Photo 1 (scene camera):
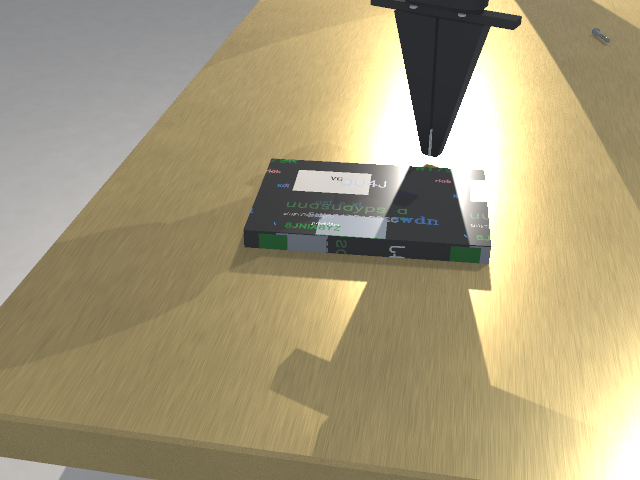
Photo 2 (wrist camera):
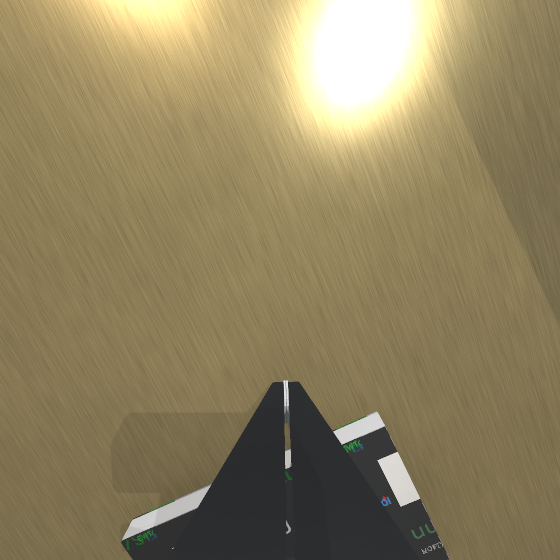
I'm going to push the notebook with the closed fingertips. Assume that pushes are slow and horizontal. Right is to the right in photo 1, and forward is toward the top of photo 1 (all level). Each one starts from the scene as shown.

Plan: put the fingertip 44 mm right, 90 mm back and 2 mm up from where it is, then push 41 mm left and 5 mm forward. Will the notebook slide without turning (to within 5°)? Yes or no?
Yes

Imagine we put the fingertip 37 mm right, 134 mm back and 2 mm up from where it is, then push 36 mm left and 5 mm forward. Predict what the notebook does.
It slides, and turns clockwise by about 10° (seen from above).

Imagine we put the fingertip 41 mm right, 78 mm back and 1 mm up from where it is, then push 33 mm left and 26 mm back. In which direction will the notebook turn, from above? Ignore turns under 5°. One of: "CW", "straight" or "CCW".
CW

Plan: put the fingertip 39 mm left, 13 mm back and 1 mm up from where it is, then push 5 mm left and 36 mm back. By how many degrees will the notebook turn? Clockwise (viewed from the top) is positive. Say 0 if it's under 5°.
0

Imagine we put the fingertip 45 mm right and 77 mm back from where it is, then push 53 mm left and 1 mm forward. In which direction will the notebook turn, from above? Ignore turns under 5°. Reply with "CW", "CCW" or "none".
none

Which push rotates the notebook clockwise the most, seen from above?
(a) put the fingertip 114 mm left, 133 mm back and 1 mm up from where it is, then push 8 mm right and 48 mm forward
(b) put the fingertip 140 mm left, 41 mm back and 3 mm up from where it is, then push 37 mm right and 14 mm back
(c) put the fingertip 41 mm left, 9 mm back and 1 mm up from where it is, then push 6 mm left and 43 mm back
(a)
